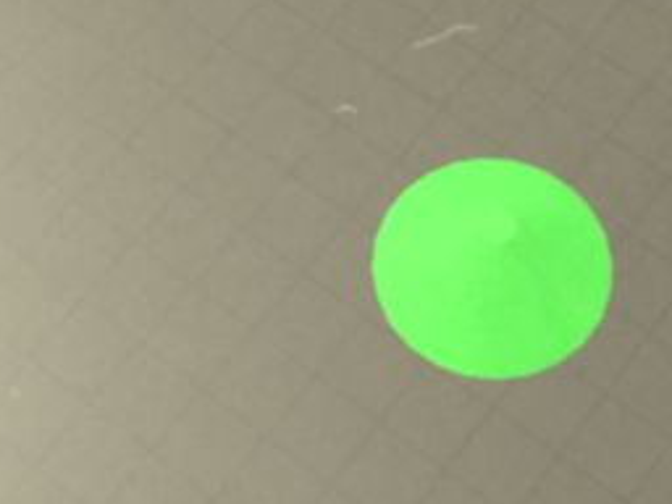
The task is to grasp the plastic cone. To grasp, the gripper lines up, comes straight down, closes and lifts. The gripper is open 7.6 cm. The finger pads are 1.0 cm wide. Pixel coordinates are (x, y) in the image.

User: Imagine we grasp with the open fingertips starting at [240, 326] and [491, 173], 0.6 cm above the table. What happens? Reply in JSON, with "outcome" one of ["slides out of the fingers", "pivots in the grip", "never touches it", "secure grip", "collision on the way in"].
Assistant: {"outcome": "collision on the way in"}
